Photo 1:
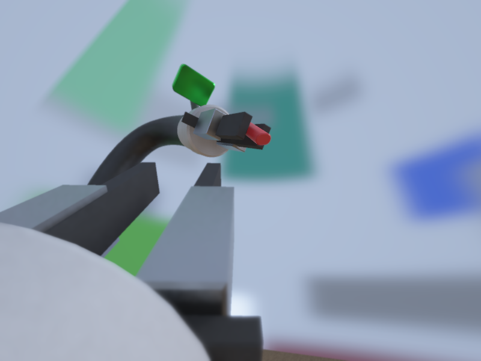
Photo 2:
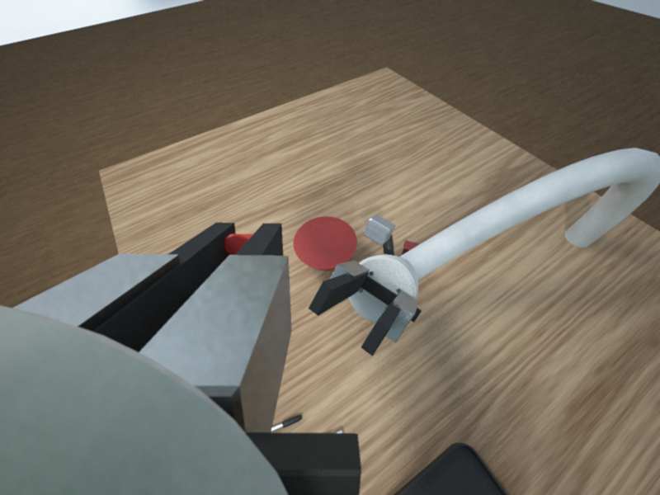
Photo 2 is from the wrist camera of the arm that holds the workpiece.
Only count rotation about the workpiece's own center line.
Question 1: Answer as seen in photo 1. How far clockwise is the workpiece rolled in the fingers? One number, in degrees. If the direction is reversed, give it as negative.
-25.8
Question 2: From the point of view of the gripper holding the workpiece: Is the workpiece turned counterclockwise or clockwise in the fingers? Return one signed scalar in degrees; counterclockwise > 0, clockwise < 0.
-25.8
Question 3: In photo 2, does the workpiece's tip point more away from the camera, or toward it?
away
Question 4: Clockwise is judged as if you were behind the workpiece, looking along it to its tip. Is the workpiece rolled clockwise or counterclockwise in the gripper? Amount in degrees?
clockwise, 25.8°
